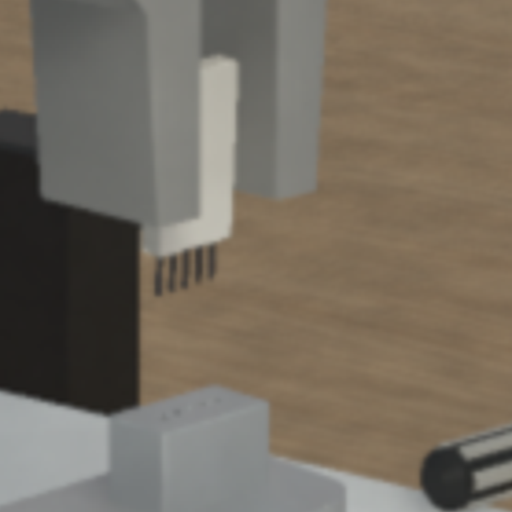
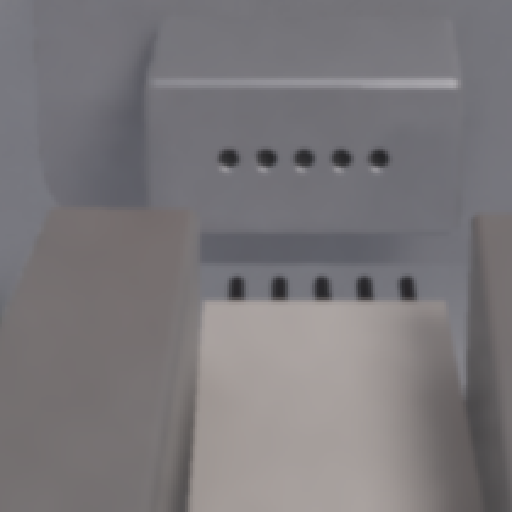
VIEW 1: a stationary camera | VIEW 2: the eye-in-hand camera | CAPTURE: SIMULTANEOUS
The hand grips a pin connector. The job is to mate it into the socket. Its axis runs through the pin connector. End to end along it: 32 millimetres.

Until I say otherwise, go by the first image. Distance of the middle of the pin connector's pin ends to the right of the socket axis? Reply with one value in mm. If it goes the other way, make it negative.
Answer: -0.8

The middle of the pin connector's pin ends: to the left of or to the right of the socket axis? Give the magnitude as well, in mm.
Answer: left, 0.8 mm

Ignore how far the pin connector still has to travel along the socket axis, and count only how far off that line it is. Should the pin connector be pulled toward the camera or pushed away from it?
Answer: pushed

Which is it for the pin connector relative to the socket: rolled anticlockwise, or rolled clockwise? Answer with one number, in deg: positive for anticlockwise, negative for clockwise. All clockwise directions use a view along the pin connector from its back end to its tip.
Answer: -1

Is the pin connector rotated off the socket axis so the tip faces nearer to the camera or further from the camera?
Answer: further

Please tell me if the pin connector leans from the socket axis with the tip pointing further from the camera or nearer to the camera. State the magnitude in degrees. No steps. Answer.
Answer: further, 4 deg
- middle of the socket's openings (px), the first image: x=189, y=408
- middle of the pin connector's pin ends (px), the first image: x=184, y=286
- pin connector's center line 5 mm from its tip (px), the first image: x=186, y=253
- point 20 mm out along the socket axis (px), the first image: x=191, y=272
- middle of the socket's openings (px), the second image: x=303, y=160
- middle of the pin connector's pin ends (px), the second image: x=321, y=283
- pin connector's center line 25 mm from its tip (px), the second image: x=333, y=492
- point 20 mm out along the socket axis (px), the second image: x=300, y=299
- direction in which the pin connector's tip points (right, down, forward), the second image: [-0.03, -0.19, 0.98]
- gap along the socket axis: 18.2 mm
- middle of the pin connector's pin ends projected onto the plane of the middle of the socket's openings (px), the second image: x=322, y=159
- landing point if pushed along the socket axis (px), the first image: x=183, y=410
